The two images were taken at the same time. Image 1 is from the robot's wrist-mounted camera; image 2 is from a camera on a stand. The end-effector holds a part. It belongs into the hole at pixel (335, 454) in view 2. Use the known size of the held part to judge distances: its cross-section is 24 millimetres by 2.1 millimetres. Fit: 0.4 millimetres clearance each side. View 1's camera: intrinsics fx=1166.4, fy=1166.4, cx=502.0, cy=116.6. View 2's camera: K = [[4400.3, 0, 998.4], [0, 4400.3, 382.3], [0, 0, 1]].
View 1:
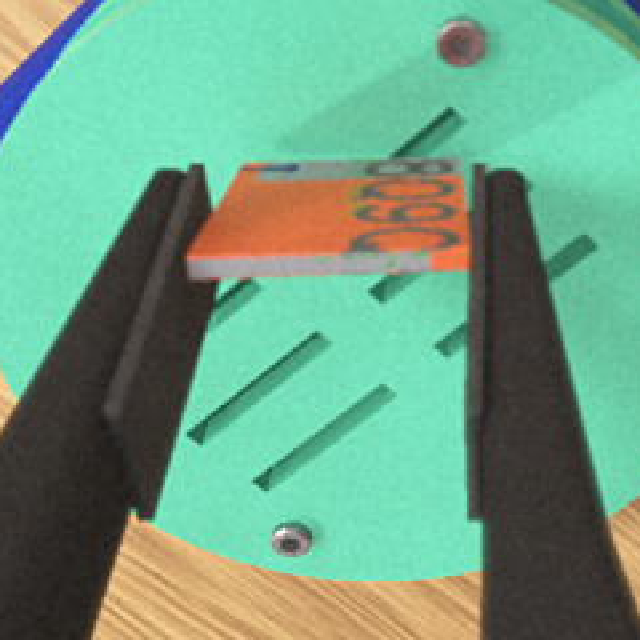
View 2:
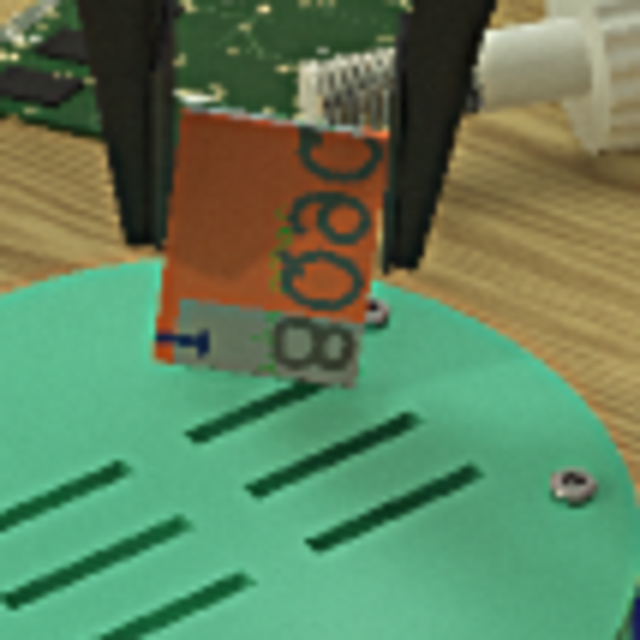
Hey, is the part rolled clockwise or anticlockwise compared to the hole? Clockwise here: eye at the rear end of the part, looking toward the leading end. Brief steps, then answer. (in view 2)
Across its leading end, its midline runs from (151, 358) to (355, 386)
Matched to the hole, that would run from (172, 389) to (332, 356)
So it's rolled about 42° clockwise
Answer: clockwise

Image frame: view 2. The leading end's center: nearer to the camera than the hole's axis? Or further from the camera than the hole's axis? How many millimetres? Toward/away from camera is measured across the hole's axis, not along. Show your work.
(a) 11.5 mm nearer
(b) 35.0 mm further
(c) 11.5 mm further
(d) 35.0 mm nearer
View 2: leading end at (254, 372), hole at (335, 454)
View 1: leading end at (352, 167), hole at (449, 240)
Let g be the gap along the axis, d the offset away from view 2's camera, and s the offset to the right in view 2
s ≈ -10.1 mm
In view 2 it looks 8.8 mm out along the axis: 0.76 g + 0.65 d + 0.01 s = 8.8
In view 1 it looks -7.7 mm out along the axis: 0.56 g - 0.82 d - 0.07 s = -7.7
Solving: g = 1.9 mm, d = 11.5 mm
Answer: c

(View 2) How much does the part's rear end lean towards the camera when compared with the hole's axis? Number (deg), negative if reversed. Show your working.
Leading end at (254, 372)
30 mm back along its center line: (285, 137)
If it were straight, that would be at (268, 169)
The difference has a component of 42.1 px further from the camera
At about 5.18 px/mm, that's 42.1 / 5.18 = 8.1 mm
Its rear end leans asin(8.1 / 30) = 16° that way, so its leading end points nearer to the camera
Answer: -16

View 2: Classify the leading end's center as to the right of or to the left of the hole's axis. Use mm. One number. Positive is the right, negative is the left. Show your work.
Leading end at (254, 372), hole at (335, 454)
Gap along the axis ≈ 1.9 mm
Pushed straight in, it lands at (253, 385)
Its miss has a component of 87.3 px to the left
Scale that way ≈ 8.6 px/mm
Offset = 87.3 / 8.6 = 10.2 mm
Answer: -10.2

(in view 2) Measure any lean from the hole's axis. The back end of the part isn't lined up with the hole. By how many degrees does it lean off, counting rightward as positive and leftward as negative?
+3°
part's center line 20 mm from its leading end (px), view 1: (339, 221)
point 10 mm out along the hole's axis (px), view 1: (447, 291)
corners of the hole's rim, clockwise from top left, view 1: (366, 291), (519, 171), (536, 186), (383, 305)
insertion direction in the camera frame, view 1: [-0.02, -0.47, 0.88]
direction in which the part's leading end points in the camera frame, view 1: [-0.06, -0.21, 0.97]
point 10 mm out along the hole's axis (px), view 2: (341, 388)
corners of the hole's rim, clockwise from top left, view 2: (242, 486), (411, 410), (426, 423), (257, 500)
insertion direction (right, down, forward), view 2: [-0.16, 0.77, 0.62]
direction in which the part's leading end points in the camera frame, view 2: [-0.18, 0.91, 0.38]
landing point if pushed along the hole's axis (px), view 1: (354, 159)

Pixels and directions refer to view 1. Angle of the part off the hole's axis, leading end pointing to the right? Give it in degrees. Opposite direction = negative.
-1
